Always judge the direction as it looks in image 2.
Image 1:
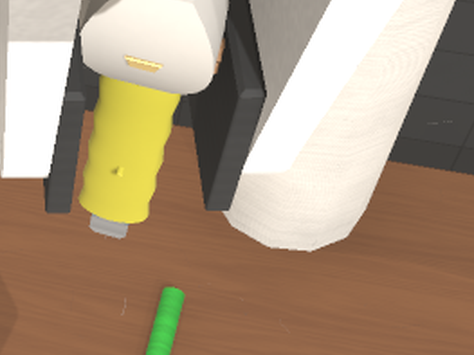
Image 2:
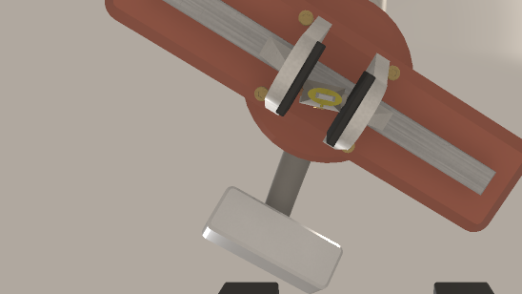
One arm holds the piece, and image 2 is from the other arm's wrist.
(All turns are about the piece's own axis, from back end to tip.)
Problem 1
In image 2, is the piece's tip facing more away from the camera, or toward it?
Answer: Toward

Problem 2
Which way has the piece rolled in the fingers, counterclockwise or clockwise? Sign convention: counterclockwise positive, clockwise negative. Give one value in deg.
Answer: 18
